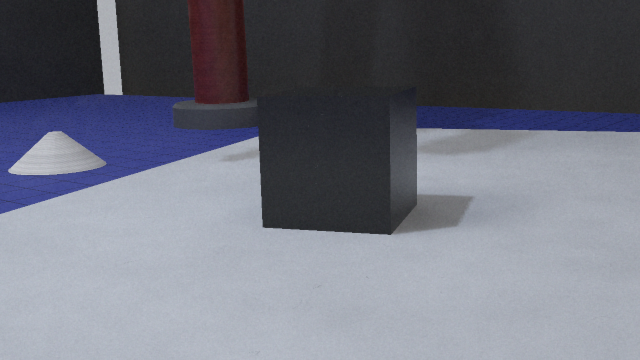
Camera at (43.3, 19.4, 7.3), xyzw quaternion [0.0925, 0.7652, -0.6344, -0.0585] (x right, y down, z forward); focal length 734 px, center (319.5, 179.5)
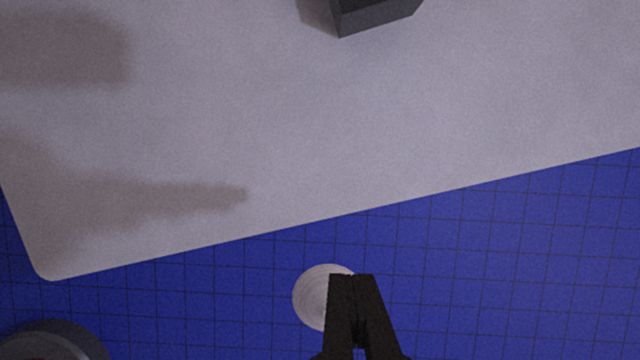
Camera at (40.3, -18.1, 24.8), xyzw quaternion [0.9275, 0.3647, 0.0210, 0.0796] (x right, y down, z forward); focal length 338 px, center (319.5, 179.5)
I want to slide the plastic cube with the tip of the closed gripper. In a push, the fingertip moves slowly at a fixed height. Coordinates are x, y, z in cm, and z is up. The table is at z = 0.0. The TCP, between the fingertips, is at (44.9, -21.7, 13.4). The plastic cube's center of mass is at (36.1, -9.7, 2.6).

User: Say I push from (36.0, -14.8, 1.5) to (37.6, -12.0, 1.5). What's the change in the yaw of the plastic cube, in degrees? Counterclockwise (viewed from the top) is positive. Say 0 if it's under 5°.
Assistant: 33
